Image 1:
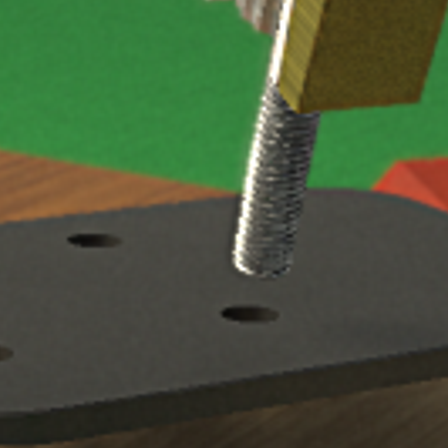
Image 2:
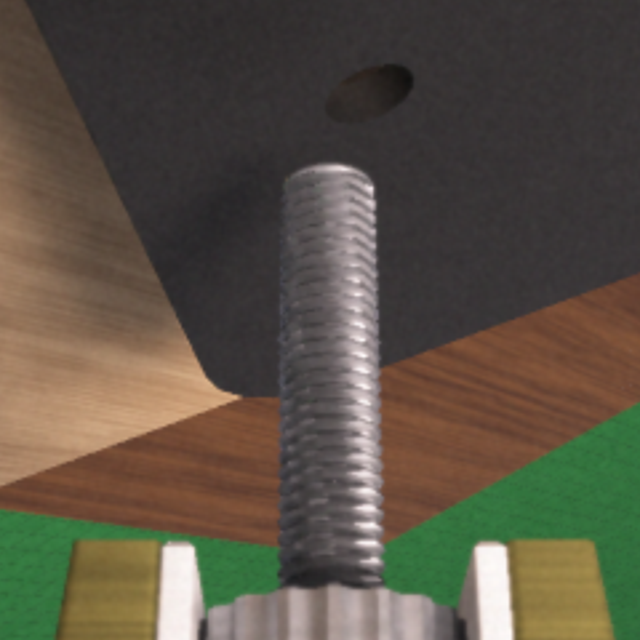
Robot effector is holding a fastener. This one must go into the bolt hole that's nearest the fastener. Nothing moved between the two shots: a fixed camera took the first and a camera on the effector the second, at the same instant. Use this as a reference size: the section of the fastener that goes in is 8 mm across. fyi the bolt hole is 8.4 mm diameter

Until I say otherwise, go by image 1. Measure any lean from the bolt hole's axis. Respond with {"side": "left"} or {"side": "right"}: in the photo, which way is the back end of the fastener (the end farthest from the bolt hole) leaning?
{"side": "right"}
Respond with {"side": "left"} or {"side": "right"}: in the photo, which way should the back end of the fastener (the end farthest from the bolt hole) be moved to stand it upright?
{"side": "left"}
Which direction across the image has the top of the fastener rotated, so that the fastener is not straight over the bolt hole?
Right
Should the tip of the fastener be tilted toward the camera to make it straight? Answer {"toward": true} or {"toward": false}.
{"toward": true}
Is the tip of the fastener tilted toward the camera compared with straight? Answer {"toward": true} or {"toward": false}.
{"toward": false}
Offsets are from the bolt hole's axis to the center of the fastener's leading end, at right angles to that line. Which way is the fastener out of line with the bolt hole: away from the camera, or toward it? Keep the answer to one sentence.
It is out of line toward the camera.
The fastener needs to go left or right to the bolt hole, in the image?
Left
